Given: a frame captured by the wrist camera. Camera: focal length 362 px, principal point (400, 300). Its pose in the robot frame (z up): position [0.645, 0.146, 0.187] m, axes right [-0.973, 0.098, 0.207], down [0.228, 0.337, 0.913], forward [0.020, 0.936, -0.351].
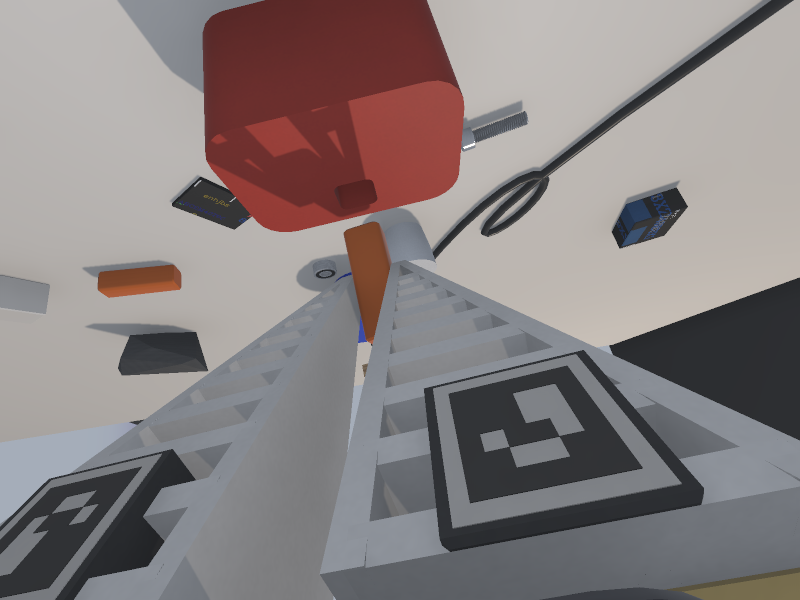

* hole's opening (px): (356, 195)
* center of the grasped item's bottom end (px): (364, 232)
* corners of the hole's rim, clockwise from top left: (332, 187), (372, 177), (378, 202), (342, 210)
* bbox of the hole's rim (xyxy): [332, 177, 378, 210]
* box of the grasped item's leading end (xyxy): [343, 220, 383, 244]
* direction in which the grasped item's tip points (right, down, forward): [-0.23, -0.93, 0.30]
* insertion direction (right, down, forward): [-0.21, -0.91, 0.35]
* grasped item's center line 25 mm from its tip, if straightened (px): (377, 297)
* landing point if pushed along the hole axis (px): (359, 210)

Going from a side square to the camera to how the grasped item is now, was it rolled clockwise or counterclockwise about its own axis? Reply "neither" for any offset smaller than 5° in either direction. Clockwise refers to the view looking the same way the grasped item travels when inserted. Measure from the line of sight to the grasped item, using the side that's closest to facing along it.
counterclockwise

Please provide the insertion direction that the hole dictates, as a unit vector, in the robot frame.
[0.00, 0.00, -1.00]

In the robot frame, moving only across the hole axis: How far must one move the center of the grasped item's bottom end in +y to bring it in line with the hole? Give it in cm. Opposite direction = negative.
-0.90

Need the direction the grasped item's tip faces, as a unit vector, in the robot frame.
[0.02, -0.06, -1.00]

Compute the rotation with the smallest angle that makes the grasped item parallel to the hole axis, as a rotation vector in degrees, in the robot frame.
[3, 1, 0]

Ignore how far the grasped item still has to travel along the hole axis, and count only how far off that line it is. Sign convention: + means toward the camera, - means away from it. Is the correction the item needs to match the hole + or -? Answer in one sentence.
The correction is +.

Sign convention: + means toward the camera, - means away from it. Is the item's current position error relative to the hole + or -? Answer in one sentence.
The error is -.

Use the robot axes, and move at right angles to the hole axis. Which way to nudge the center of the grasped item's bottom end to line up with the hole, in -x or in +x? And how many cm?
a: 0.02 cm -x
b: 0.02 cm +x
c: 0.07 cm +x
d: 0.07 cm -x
d

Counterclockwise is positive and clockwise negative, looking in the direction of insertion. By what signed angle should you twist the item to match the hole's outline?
-6°

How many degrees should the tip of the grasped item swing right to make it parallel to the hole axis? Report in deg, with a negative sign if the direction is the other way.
1

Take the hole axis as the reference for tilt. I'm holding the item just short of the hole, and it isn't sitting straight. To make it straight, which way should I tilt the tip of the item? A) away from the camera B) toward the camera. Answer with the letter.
A

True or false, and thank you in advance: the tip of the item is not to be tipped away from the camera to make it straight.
False
